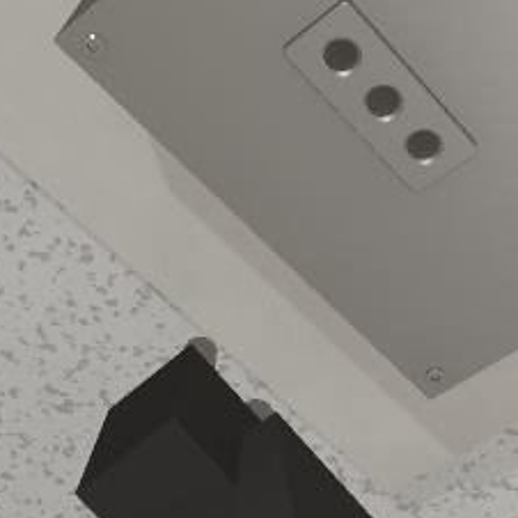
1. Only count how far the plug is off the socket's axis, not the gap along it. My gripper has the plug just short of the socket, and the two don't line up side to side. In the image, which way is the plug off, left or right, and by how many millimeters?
Left, 19.6 mm
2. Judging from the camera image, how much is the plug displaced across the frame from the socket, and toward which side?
19.6 mm toward the left
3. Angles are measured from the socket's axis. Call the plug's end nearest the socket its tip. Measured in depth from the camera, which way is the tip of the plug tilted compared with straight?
Away from the camera
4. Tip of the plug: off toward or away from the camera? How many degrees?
Away, 17°
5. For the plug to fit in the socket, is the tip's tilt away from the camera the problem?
Yes
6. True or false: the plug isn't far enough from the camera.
False
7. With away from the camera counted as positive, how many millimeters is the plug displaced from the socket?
20.8 mm
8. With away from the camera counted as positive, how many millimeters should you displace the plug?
-20.8 mm
